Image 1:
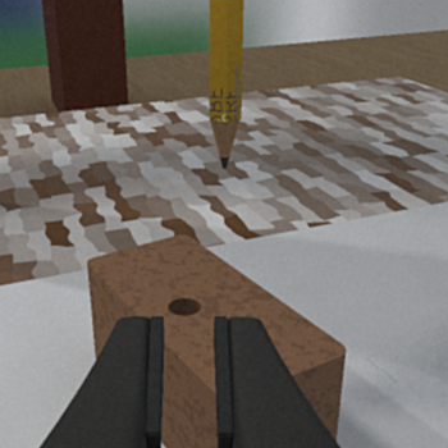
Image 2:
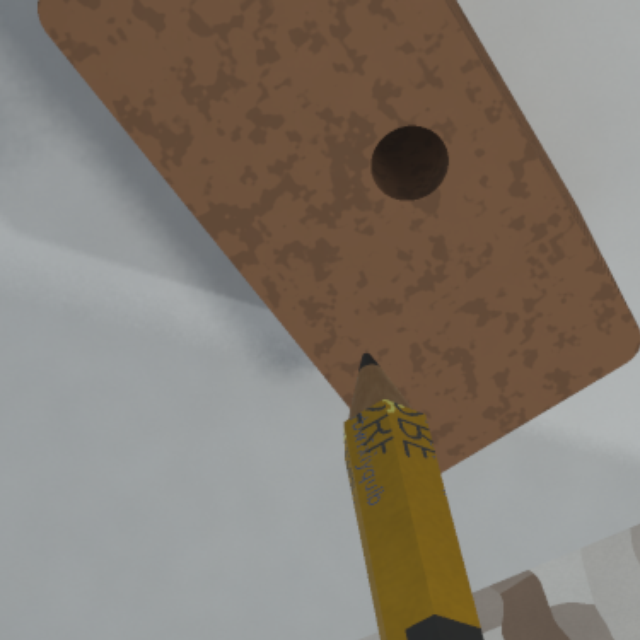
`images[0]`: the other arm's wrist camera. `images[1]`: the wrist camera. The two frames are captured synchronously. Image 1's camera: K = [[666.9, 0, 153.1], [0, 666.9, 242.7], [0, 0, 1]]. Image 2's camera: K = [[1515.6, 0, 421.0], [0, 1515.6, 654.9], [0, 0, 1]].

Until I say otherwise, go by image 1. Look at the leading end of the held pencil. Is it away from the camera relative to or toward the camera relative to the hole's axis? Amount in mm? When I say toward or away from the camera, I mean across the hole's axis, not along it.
Away, 1 mm
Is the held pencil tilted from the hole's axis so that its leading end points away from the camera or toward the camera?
Toward
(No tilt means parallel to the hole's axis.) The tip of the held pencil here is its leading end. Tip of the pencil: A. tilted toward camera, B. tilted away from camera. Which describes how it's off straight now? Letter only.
A
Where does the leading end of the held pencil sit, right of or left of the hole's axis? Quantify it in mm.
Right, 12 mm
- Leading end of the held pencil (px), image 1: (224, 168)
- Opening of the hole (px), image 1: (184, 306)
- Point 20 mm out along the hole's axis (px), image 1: (183, 247)
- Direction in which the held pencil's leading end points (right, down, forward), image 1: [0.03, 0.92, 0.38]
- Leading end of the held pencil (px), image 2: (366, 356)
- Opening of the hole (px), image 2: (409, 163)
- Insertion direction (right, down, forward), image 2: [-0.16, -0.68, 0.72]
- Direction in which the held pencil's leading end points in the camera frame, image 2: [-0.16, -0.72, 0.68]
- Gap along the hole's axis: 43 mm
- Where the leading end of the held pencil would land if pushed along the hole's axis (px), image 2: (320, 175)
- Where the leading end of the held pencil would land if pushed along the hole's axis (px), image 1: (222, 305)
